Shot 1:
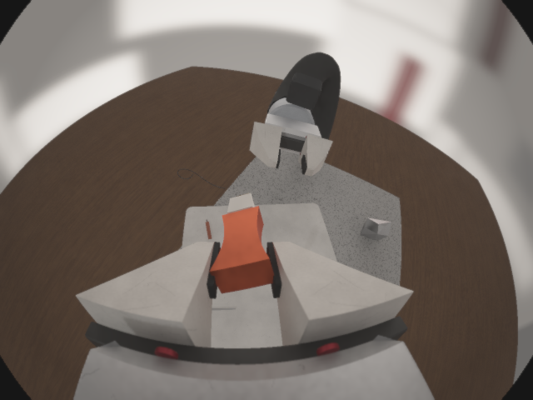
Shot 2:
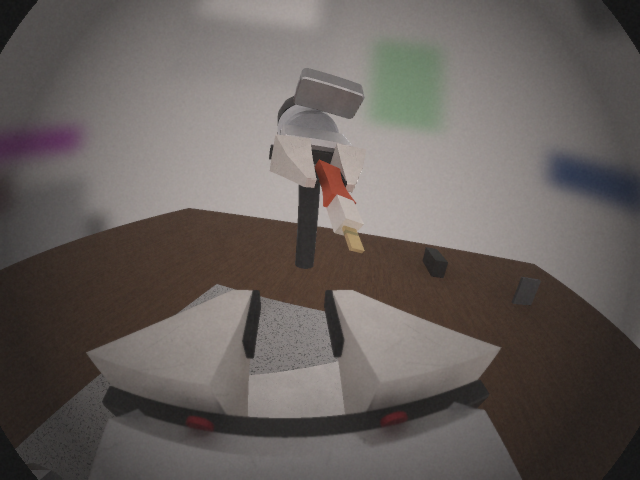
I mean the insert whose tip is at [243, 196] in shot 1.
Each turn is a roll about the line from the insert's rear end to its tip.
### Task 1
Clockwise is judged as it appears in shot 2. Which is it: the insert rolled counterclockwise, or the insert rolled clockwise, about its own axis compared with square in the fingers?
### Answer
Clockwise
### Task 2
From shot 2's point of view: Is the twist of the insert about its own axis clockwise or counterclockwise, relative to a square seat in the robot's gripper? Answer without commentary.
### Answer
Clockwise
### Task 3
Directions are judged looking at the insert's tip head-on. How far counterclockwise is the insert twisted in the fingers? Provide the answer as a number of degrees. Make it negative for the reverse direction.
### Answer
-16
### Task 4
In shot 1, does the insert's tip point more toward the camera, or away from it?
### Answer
Away
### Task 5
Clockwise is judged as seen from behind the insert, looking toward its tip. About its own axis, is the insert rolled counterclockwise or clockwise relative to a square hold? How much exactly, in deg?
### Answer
Counterclockwise, 16 deg
